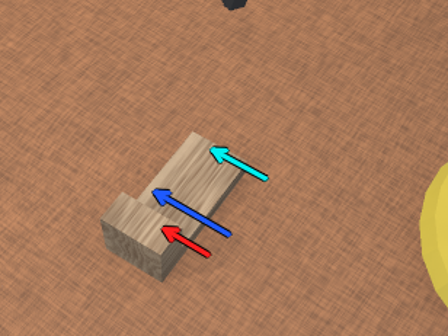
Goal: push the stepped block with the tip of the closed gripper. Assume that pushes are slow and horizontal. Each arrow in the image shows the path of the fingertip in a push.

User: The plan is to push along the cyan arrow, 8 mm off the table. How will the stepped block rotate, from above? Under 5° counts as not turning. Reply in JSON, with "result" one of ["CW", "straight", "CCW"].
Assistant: {"result": "CCW"}
